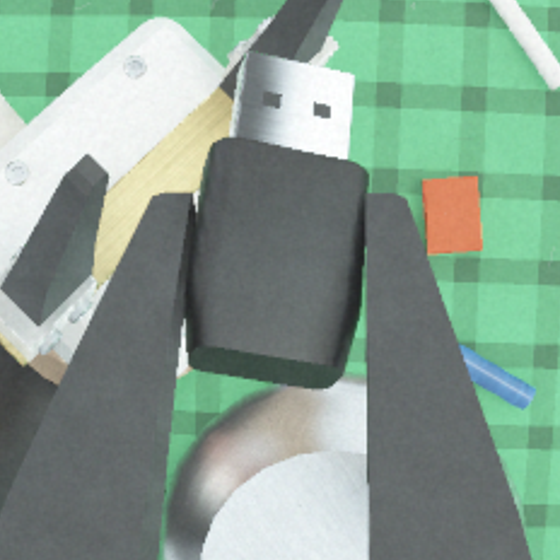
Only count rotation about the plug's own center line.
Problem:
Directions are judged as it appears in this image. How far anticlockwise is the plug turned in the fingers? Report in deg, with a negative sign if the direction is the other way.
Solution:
-17
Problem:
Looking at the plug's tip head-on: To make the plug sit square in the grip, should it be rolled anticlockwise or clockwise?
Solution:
Clockwise
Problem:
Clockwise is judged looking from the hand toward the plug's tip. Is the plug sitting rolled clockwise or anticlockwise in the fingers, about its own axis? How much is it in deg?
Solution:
Clockwise, 17°
